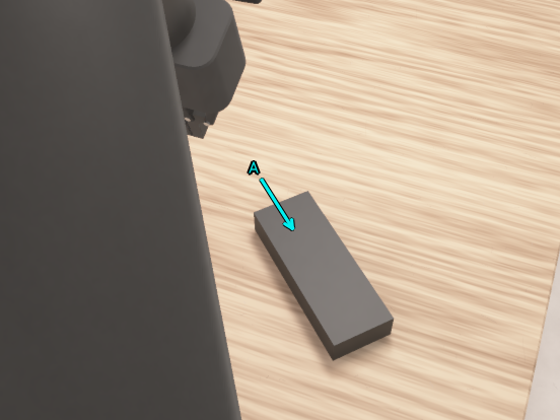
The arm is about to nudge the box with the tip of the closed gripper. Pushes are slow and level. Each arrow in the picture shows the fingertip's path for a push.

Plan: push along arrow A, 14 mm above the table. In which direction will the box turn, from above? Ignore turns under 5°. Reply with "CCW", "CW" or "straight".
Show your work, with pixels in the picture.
The push goes from [261, 179] to [292, 228].
In the picture, it goes mostly down.
The center of mass is at [319, 271].
The push's line passes through the center of mass.
Pushing down, through the center of mass, slides it with almost no turn.
Answer: straight
